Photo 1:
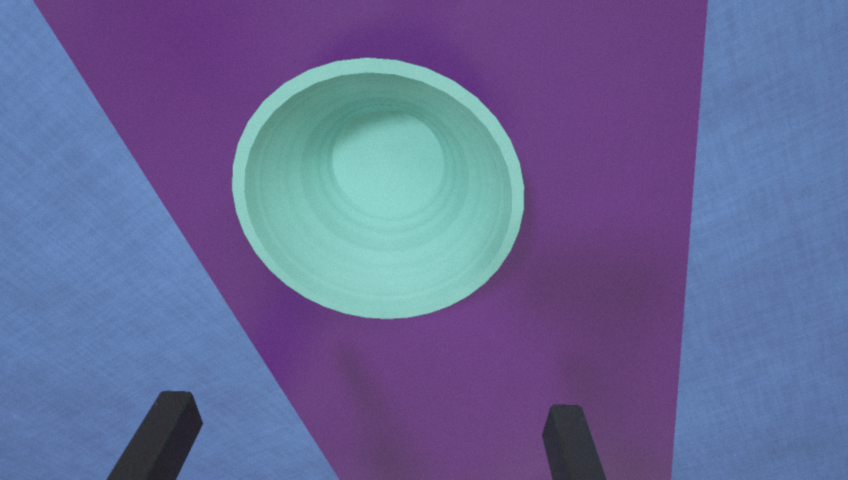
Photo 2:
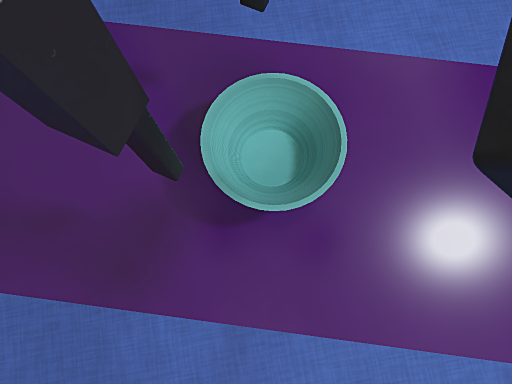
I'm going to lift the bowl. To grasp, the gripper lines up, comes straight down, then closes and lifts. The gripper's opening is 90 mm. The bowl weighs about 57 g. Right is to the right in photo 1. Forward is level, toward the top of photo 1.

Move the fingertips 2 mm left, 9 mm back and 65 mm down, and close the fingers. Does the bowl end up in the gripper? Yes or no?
No

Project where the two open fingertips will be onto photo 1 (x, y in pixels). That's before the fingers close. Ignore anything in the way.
(273, 280) and (501, 289)

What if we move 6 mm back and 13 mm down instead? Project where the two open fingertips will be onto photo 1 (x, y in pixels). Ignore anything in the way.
(224, 381) and (532, 392)

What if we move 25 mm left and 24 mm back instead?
(135, 458) and (446, 469)
